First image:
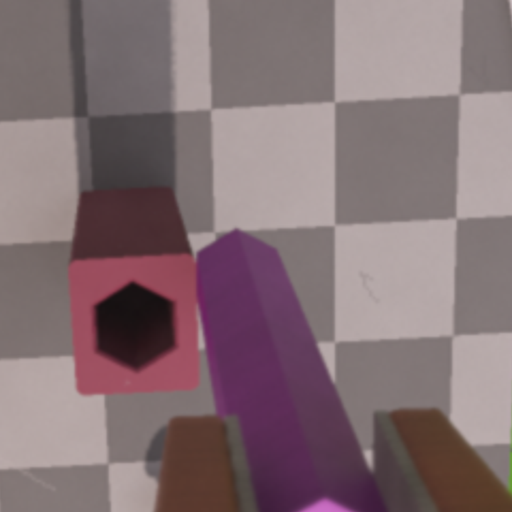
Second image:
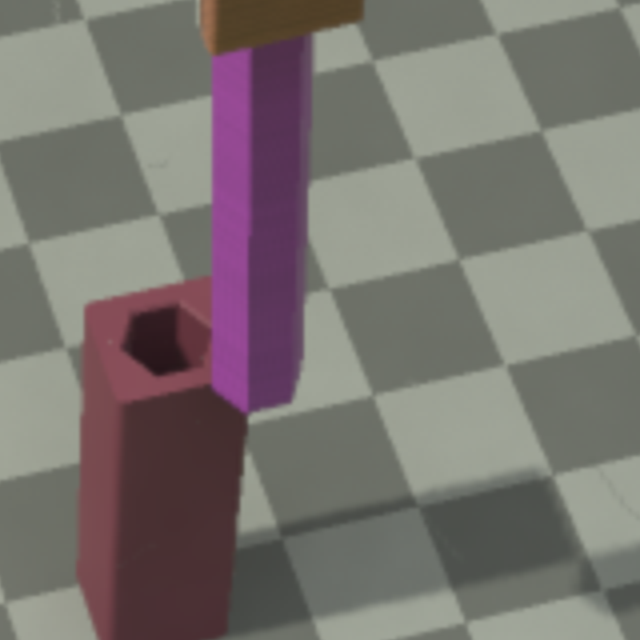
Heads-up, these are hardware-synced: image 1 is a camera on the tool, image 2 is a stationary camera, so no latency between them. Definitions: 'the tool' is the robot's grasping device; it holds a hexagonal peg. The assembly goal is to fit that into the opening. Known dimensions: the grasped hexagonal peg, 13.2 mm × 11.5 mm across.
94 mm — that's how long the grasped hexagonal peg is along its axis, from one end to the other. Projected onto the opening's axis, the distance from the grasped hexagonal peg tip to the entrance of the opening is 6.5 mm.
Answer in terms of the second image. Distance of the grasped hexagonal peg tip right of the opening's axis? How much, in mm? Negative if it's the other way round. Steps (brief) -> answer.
Leading end at (257, 377), opening at (168, 338)
Gap along the axis ≈ 6.5 mm
Pushed straight in, it lands at (255, 404)
Its miss has a component of 91.9 px right
Scale that way ≈ 6.93 px/mm
Offset = 91.9 / 6.93 = 13.3 mm
Answer: 13.3

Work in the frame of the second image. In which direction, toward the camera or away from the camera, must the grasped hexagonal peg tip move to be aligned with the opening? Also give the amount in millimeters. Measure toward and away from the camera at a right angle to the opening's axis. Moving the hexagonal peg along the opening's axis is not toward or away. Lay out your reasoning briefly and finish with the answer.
The second image: leading end at (257, 377), opening at (168, 338)
The first image: leading end at (236, 273), opening at (134, 326)
Let g be the gap along the axis, d the offset away from the second image's camera, and s the offset to the right in the second image
s ≈ 13.3 mm
In the second image it looks -4.8 mm out along the axis: 0.61 g + 0.79 d - 0.02 s = -4.8
In the first image it looks 15.0 mm across the axis (right is positive): -0.92 d + 0.38 s = 15.0
Solving: g = 6.6 mm, d = -10.8 mm
Answer: 10.8 mm away

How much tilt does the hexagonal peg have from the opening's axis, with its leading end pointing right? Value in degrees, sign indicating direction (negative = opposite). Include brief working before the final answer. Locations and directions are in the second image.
Leading end at (257, 377)
50 mm back along its center line: (261, 141)
If it were straight, that would be at (282, 141)
The difference has a component of 20.9 px left
At about 7.8 px/mm, that's 20.9 / 7.8 = 2.7 mm
Its rear end leans asin(2.7 / 50) = 3° that way, so its leading end points right
Answer: 3
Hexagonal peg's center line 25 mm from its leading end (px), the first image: (250, 323)
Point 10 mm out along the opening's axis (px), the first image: (136, 342)
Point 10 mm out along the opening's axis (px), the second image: (171, 295)
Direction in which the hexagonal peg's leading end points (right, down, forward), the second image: [0.07, 0.50, 0.87]
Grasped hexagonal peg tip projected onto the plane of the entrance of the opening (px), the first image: (232, 264)

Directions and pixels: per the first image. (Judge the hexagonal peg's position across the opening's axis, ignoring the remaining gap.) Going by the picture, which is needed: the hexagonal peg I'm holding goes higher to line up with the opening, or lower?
lower

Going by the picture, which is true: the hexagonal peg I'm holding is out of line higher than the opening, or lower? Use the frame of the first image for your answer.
higher
